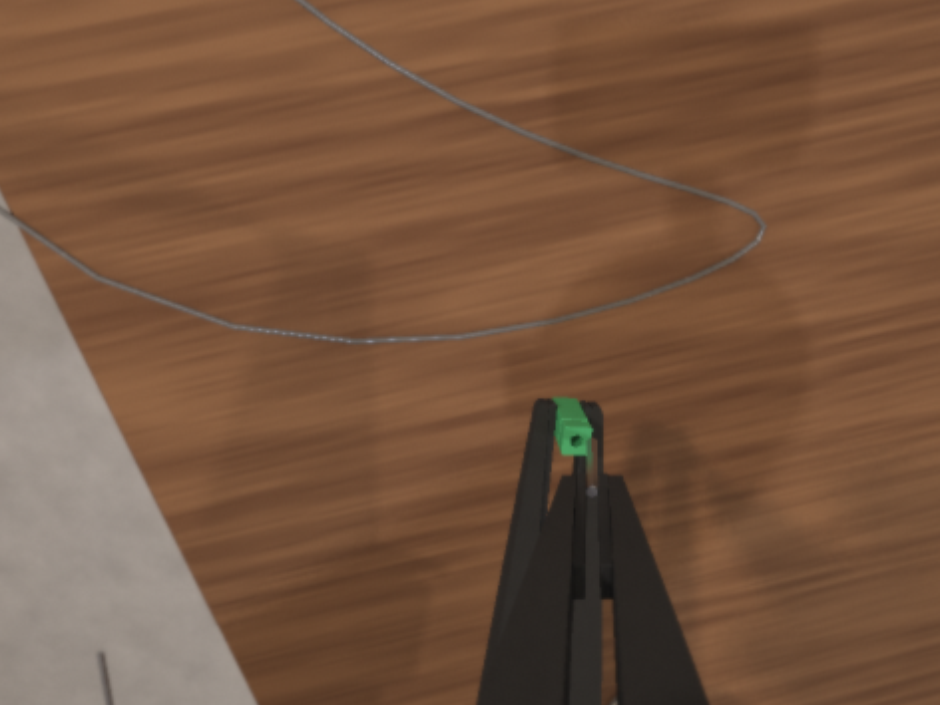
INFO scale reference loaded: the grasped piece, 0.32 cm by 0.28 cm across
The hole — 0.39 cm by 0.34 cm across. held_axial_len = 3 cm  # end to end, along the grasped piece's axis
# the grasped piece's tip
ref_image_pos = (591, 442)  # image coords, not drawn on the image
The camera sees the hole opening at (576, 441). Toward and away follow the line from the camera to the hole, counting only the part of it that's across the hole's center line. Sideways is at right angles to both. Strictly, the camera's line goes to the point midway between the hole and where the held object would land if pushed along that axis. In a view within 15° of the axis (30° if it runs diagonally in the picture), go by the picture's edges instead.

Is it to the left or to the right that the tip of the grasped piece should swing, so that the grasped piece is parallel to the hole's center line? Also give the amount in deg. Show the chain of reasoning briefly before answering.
Tip at (591, 442)
30 mm back along its center line: (592, 491)
If it were straight, that would be at (616, 494)
The difference has a component of 21.1 px to the left
At about 4.38 px/mm, that's 21.1 / 4.38 = 4.8 mm
Its back end leans asin(4.8 / 30) = 9° that way, so its tip points to the right
Final answer: 9 degrees left
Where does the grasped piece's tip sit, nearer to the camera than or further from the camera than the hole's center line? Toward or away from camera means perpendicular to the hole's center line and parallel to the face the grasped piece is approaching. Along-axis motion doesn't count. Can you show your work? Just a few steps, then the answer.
Tip at (591, 442), hole at (576, 441)
Gap along the axis ≈ 0.4 mm
Pushed straight in, it lands at (591, 441)
Its miss has a component of 6.7 px further from the camera
Scale that way ≈ 3.37 px/mm
Offset = 6.7 / 3.37 = 2.0 mm
Final answer: Further
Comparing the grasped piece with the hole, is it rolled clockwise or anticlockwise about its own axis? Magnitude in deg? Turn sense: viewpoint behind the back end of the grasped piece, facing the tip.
Unclear from this view: probably between 30 degrees clockwise and 13 degrees anticlockwise. A closer look or another angle would help.
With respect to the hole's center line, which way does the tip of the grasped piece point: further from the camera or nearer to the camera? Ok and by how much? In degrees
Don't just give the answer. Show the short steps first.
Tip at (591, 442)
30 mm back along its center line: (592, 491)
If it were straight, that would be at (616, 494)
The difference has a component of 11.7 px nearer to the camera
At about 3.8 px/mm, that's 11.7 / 3.8 = 3.1 mm
Its back end leans asin(3.1 / 30) = 6° that way, so its tip points further from the camera
Final answer: 6 degrees further
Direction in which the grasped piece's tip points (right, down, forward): [0.00, -0.35, 0.94]
